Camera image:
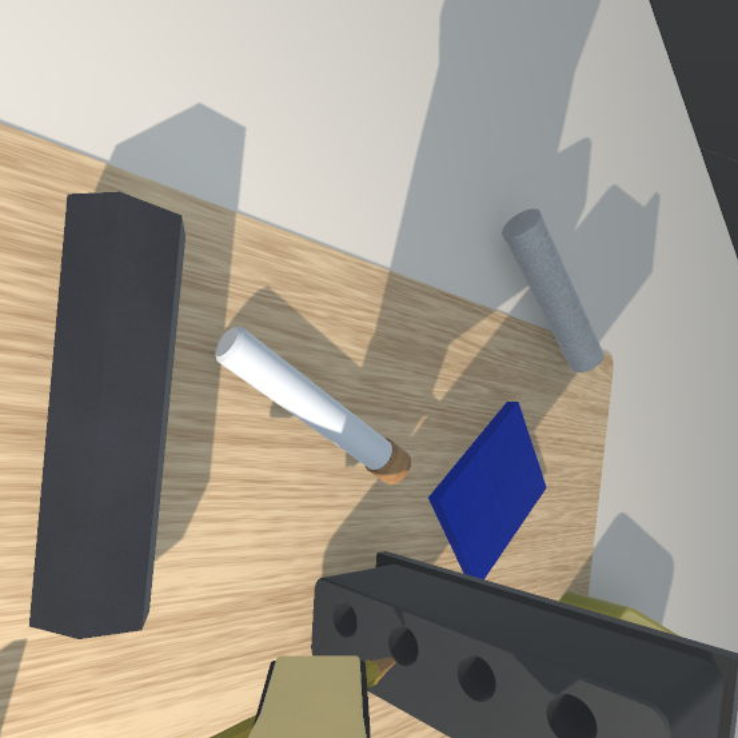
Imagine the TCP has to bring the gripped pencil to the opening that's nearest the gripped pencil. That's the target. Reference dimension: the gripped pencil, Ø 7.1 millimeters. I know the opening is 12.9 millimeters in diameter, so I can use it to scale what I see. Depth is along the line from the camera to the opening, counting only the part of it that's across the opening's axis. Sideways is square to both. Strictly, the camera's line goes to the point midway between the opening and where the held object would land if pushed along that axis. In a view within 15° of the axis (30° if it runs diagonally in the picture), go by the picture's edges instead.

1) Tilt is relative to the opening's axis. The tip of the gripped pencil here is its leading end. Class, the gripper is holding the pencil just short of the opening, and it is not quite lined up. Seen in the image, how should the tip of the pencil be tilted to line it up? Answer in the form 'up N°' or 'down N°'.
down 6°
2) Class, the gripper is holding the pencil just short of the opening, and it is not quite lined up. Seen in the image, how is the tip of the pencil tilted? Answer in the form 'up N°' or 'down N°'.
up 6°
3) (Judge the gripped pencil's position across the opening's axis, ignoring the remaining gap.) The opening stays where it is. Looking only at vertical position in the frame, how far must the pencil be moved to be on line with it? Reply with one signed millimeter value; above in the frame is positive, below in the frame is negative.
+3 mm
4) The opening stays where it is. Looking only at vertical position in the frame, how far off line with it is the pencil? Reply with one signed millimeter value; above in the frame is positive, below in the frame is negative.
-3 mm
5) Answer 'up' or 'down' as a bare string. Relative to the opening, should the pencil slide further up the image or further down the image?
up
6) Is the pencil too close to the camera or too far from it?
Too close
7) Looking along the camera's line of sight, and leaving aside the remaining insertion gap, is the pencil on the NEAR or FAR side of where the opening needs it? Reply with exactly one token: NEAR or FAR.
NEAR
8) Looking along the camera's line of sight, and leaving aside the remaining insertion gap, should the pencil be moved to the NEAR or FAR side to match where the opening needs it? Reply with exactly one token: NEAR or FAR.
FAR
